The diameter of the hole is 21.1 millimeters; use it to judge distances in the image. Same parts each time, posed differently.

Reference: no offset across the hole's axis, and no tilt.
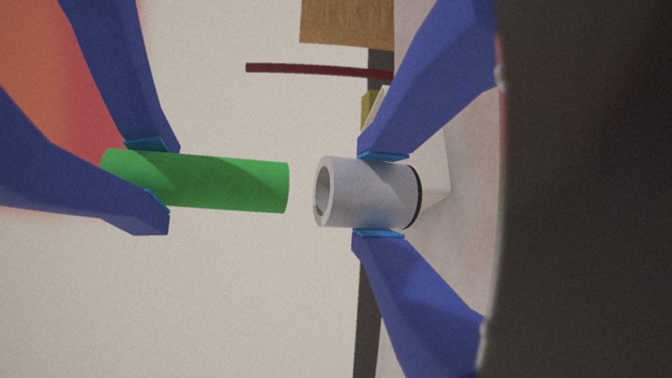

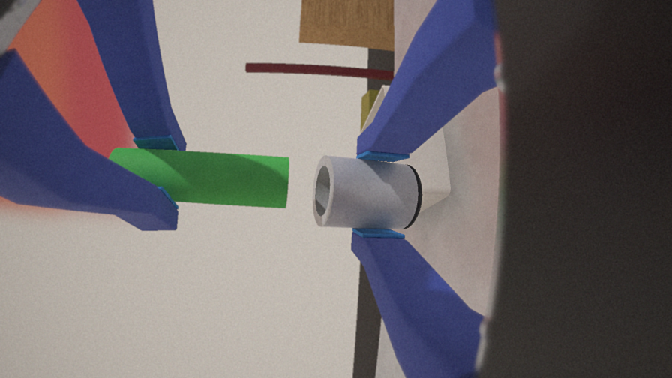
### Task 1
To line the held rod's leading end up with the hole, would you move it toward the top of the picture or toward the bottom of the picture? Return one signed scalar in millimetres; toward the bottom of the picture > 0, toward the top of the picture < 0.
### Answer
2.1

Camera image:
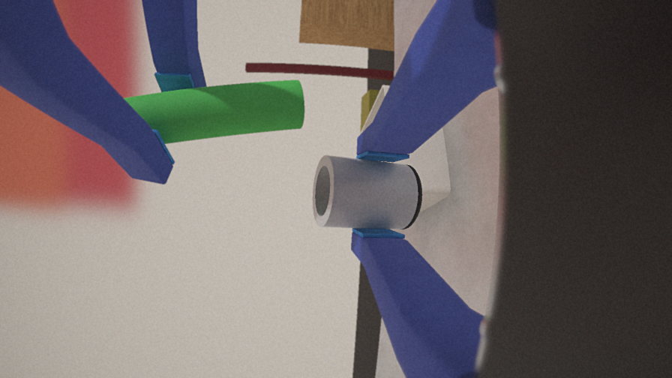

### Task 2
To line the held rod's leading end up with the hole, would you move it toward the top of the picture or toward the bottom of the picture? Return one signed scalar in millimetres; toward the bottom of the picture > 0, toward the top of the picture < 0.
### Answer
34.6

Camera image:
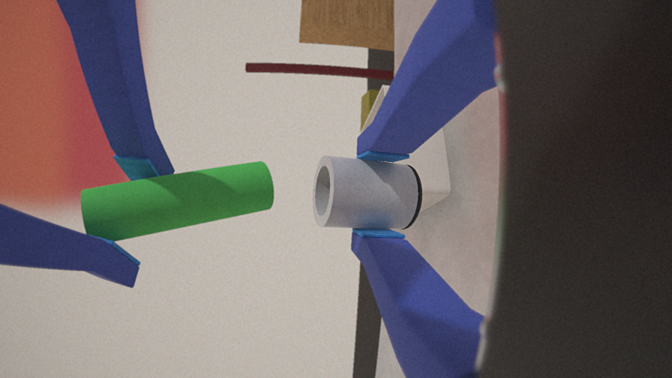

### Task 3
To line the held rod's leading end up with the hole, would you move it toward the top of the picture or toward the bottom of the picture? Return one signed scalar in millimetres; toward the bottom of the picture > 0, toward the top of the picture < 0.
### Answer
0.4

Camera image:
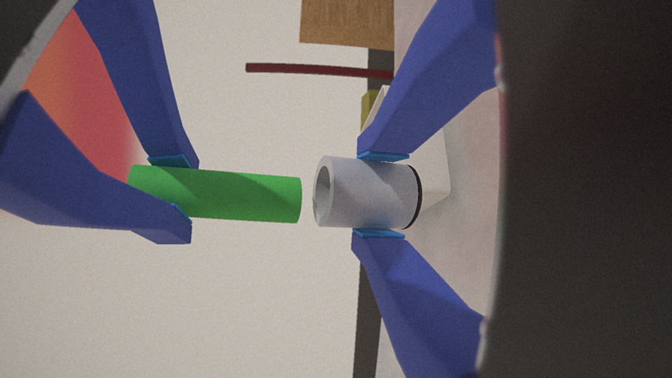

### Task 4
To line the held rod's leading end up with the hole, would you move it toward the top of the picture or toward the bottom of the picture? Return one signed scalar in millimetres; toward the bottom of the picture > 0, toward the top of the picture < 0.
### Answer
-4.8

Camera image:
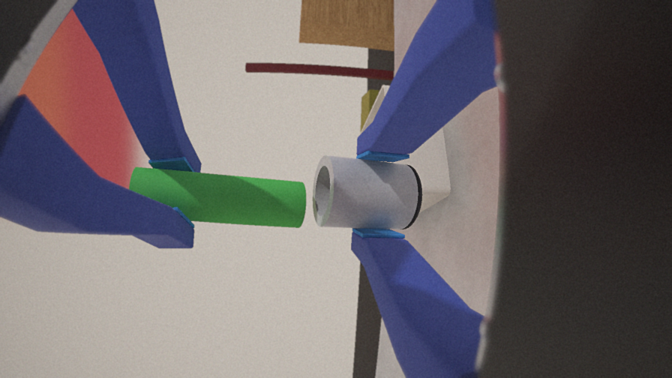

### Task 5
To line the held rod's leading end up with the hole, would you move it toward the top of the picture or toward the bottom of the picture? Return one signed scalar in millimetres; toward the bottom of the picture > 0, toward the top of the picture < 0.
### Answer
-6.6

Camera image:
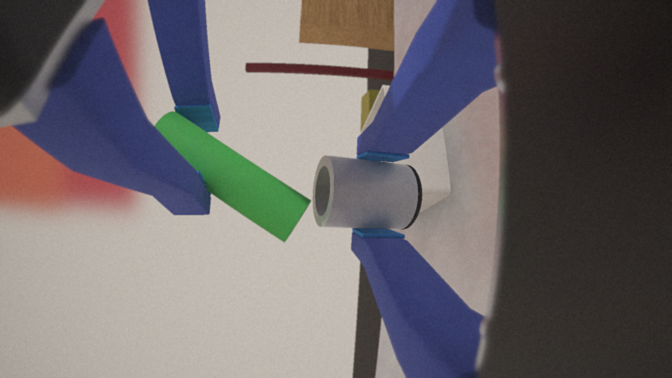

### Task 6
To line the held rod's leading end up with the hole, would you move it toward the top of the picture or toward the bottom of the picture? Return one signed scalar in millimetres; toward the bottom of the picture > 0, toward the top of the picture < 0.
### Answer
-13.2
